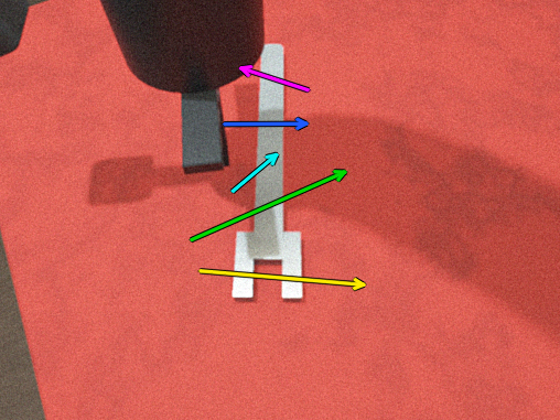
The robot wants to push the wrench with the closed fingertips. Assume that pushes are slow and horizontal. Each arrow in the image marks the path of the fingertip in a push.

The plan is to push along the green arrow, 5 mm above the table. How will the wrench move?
It slides, and turns counterclockwise by about 35° (seen from above).
